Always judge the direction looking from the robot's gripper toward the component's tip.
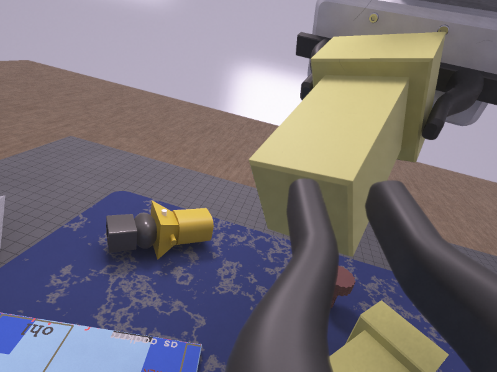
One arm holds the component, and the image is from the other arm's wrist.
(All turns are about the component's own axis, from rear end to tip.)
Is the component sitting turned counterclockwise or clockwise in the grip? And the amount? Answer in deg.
clockwise, 13°

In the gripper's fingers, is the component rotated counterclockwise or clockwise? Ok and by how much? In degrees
clockwise, 13°

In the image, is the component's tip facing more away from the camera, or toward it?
toward
